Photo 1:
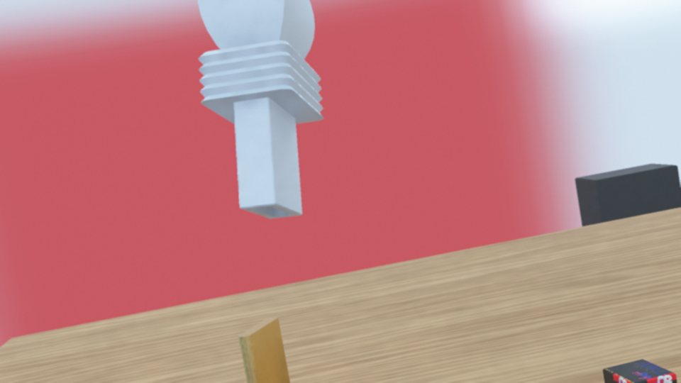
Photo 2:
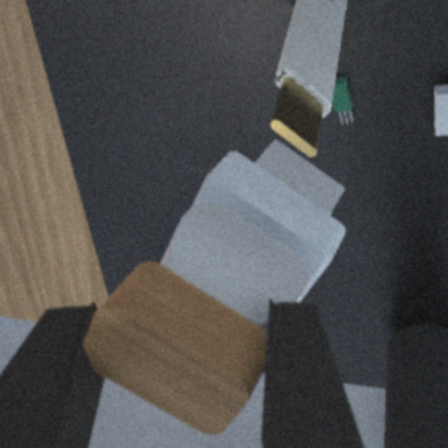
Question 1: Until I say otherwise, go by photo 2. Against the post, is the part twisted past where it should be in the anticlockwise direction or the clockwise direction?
anticlockwise
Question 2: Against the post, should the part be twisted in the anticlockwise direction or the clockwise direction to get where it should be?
clockwise
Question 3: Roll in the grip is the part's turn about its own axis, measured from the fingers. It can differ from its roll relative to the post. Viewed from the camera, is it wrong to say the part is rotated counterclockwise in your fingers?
Yes
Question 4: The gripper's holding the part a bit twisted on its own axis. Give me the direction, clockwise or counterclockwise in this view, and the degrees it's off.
Clockwise, 31°
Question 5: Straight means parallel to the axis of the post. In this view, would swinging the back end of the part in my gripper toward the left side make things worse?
Yes
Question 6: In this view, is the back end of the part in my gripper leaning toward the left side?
Yes
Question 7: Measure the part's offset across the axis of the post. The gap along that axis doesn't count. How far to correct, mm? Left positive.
5 mm
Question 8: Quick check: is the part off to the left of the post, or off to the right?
It's off to the right.
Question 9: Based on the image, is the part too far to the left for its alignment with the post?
No
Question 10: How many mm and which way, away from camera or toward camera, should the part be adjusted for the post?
8 mm away from the camera.
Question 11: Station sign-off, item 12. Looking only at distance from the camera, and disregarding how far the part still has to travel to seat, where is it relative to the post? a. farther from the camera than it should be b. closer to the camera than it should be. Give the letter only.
b
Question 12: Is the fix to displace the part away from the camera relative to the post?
Yes
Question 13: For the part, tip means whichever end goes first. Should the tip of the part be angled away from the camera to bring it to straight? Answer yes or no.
no
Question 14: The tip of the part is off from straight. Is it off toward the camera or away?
away
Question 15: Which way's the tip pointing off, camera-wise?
Away from the camera.
